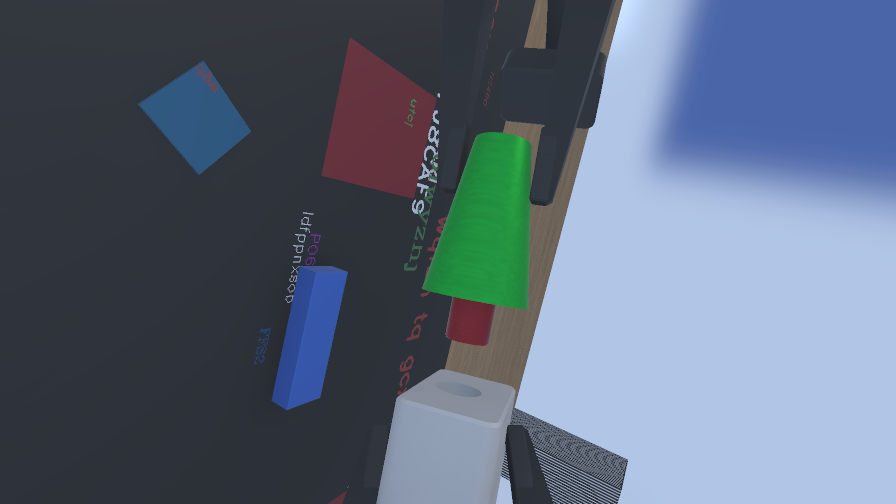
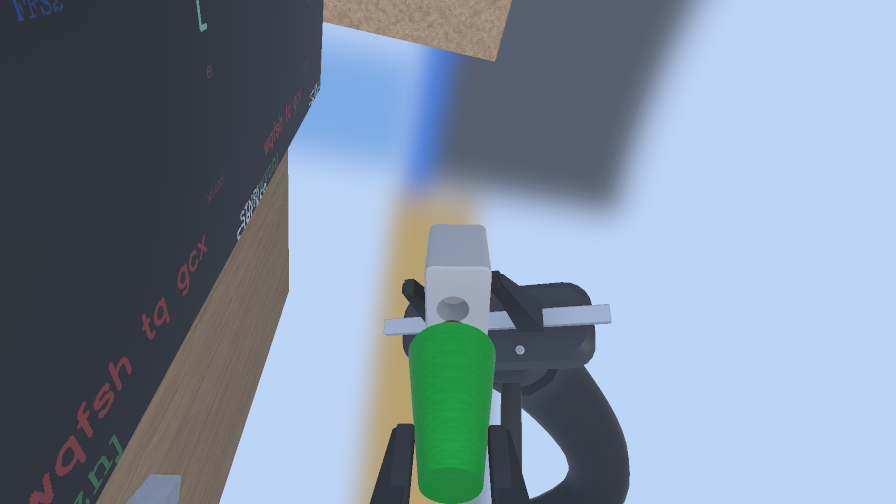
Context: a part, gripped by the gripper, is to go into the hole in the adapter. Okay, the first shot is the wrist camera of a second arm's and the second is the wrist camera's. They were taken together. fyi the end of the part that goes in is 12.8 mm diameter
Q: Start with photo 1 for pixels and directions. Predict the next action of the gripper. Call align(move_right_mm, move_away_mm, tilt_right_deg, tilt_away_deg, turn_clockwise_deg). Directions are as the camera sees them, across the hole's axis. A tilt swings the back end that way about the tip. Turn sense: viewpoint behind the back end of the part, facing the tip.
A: align(0.2, -0.1, 0, 0, 0)
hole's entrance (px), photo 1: [458, 388]
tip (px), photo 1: [466, 340]
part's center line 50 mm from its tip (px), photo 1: [497, 171]
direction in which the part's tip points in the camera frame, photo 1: [-0.19, 0.98, -0.05]
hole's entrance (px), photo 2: [453, 309]
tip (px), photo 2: [452, 332]
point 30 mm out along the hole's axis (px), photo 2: [452, 364]
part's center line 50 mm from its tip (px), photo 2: [451, 454]
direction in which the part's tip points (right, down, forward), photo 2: [0.02, -0.51, 0.86]
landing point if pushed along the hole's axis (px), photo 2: [452, 309]
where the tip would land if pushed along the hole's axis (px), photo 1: [458, 388]
